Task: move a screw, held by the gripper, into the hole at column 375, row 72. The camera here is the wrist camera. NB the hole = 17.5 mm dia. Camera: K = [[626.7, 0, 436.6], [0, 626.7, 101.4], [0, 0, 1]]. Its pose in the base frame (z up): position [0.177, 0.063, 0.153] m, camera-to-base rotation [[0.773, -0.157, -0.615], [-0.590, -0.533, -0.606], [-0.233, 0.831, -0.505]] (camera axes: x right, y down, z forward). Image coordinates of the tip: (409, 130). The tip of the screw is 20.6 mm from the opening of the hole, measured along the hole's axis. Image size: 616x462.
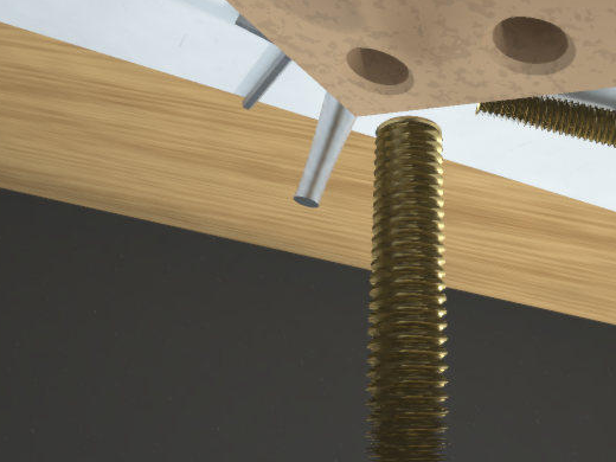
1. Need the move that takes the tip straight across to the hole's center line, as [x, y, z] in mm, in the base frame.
[-18.5, 0.8, 0.0]
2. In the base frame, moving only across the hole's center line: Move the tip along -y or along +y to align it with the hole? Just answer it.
+y
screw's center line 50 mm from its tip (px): (407, 359)
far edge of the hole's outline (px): (371, 88)
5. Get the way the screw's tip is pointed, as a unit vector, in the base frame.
[-0.19, 0.16, -0.97]
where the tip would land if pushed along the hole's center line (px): (430, 60)
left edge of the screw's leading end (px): (378, 128)
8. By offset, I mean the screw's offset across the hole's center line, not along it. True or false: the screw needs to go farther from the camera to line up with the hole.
True
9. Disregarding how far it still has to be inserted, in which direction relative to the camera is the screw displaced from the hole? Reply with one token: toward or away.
toward
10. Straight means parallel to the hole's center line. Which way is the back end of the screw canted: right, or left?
It's canted right.
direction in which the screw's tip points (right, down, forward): [-0.02, -0.86, 0.51]
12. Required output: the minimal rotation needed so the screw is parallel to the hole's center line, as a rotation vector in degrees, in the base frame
[-9, -11, 0]
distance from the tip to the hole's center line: 18.5 mm
